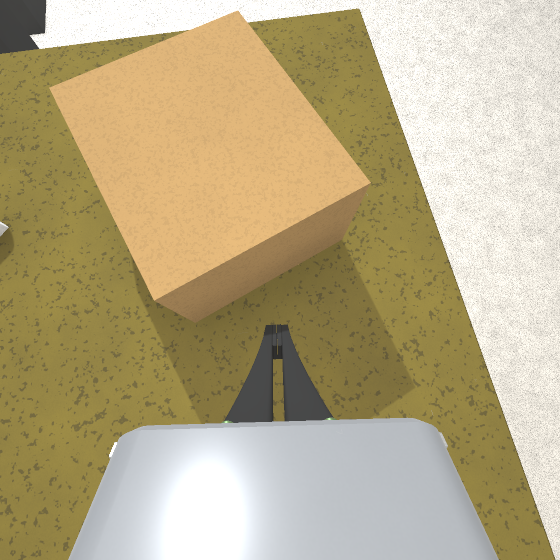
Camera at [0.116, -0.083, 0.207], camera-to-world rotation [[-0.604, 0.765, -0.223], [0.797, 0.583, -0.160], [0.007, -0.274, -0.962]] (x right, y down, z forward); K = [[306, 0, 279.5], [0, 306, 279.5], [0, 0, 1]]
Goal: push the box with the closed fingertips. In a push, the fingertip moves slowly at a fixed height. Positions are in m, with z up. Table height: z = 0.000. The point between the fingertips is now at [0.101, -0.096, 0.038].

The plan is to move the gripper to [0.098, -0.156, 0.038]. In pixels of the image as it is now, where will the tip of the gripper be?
[198, 263]

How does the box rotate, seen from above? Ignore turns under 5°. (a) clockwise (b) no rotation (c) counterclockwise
a
